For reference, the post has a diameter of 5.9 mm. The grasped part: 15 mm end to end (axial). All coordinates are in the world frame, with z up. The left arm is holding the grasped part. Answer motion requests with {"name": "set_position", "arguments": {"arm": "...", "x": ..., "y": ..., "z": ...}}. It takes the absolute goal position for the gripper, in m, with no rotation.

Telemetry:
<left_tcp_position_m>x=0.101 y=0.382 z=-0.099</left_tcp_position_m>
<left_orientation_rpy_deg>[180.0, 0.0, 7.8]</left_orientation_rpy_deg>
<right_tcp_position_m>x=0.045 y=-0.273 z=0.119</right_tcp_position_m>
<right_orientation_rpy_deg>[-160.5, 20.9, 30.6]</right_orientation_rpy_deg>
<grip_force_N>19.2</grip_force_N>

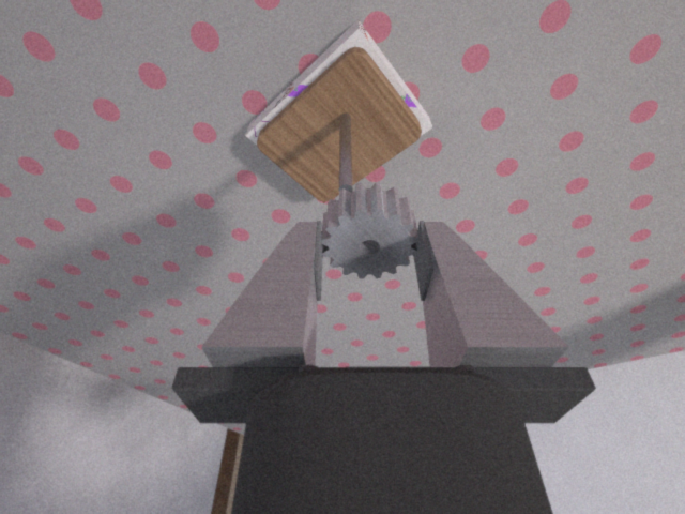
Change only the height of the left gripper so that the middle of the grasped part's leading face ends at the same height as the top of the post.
{"name": "set_position", "arguments": {"arm": "left", "x": 0.101, "y": 0.382, "z": -0.117}}
